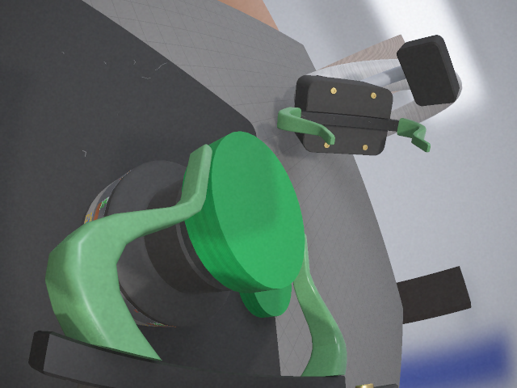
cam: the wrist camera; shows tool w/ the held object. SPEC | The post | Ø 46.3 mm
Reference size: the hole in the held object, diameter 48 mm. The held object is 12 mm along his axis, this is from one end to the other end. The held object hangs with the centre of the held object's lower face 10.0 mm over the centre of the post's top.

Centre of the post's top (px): [224, 227]
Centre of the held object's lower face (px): [238, 216]
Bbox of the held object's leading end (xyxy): [181, 145, 278, 292]
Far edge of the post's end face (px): [254, 217]
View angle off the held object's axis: 56°
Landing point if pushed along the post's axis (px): [217, 223]
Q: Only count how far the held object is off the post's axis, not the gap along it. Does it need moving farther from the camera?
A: Yes.
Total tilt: 0°
